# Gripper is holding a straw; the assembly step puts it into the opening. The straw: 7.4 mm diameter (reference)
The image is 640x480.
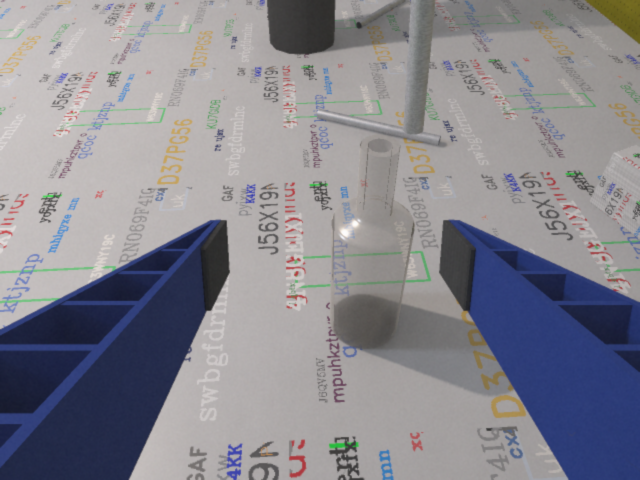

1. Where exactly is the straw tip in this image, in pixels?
[413, 129]
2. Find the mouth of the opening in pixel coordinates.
[380, 145]
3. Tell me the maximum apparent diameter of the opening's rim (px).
25
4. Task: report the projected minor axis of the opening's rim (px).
14
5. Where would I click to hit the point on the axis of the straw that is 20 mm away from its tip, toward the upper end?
[417, 77]
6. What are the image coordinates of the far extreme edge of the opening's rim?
[381, 138]
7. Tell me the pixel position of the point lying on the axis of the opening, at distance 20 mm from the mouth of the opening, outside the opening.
[385, 94]
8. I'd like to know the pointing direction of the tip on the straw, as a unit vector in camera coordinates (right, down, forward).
[0.06, 0.74, 0.68]
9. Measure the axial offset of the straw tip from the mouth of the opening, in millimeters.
1.5
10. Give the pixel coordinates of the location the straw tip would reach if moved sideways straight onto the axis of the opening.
[380, 142]
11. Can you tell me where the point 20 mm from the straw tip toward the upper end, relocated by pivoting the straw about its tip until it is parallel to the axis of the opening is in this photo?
[420, 78]
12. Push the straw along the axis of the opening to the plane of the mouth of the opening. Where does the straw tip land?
[412, 132]
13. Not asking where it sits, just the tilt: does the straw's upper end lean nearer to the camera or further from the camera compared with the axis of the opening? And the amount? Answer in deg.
1° further
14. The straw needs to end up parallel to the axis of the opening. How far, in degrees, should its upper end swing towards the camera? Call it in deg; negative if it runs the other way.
1
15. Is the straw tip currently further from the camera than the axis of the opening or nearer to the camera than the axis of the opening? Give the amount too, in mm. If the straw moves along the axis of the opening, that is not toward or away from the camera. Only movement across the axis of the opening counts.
10.4 mm further
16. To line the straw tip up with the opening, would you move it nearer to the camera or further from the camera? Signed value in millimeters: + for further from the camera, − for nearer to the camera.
-10.4
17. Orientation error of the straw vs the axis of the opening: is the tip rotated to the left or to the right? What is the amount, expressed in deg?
3° right
